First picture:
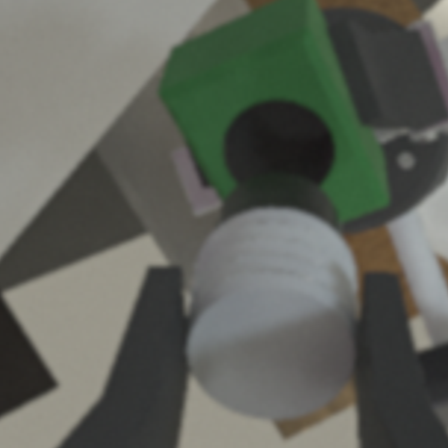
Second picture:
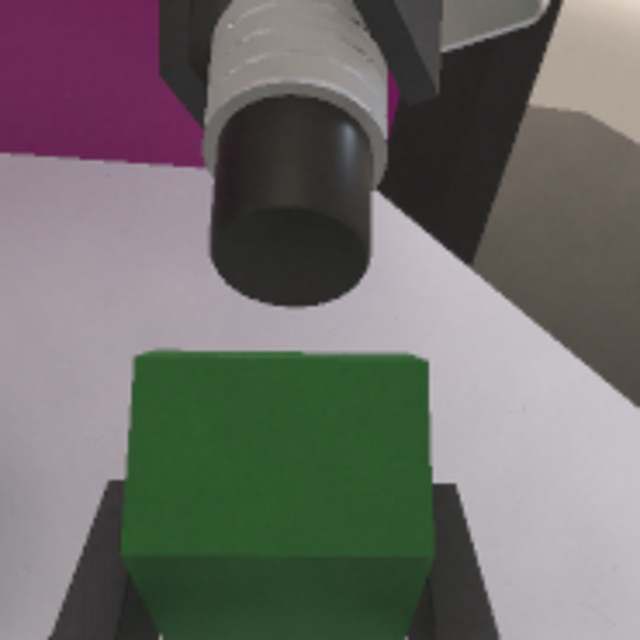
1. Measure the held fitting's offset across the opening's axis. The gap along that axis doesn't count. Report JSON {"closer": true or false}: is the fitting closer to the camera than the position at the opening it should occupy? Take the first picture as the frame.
{"closer": false}

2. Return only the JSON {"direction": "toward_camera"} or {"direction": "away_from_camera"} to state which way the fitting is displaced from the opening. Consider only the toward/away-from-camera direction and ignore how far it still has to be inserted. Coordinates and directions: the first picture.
{"direction": "away_from_camera"}

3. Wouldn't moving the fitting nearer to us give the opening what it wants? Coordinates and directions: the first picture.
Yes

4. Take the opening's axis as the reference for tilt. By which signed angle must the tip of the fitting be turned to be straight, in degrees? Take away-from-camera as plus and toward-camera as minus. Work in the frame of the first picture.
-3°
